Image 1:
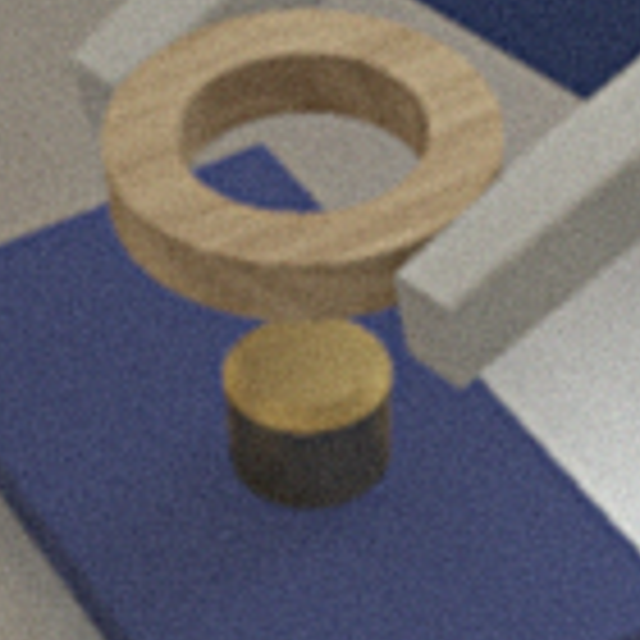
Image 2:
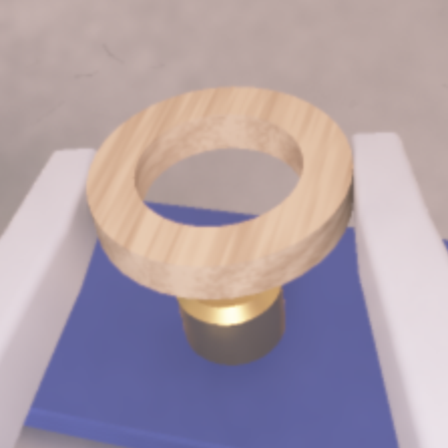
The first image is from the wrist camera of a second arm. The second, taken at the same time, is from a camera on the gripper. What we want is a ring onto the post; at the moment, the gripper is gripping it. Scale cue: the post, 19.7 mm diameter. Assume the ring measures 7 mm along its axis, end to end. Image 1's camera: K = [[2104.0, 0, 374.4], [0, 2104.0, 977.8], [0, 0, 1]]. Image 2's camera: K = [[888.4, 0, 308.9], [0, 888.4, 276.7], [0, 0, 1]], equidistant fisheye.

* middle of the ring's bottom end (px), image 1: [305, 191]
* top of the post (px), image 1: [306, 358]
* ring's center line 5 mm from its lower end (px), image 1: [303, 151]
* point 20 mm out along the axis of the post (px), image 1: [300, 212]
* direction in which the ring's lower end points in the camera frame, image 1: [0.00, 0.53, 0.85]
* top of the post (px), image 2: [227, 274]
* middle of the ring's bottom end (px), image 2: [223, 201]
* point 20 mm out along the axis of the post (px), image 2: [214, 194]
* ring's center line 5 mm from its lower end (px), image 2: [219, 178]
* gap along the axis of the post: 20.6 mm
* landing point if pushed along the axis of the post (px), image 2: [235, 284]
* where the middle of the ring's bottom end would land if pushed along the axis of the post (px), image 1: [310, 341]

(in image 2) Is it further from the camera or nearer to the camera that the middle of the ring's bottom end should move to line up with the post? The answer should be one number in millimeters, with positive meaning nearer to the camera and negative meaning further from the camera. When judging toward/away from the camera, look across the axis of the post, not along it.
-2.6

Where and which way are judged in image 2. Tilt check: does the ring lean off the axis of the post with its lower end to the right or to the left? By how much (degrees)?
0 deg
